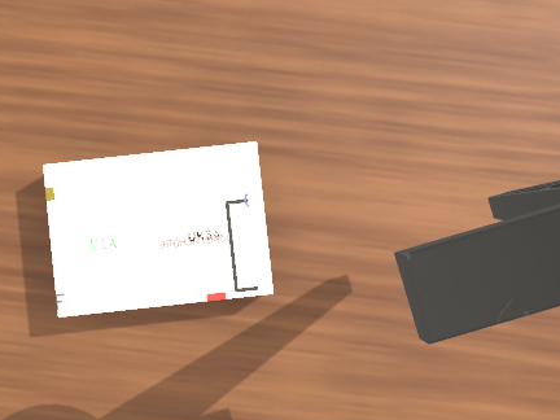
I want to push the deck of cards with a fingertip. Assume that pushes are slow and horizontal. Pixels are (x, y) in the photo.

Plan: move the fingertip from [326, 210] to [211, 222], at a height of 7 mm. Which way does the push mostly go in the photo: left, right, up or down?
left

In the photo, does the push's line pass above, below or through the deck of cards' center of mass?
Through it

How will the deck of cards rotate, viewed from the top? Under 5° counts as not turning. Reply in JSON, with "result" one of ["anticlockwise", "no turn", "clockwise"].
{"result": "no turn"}
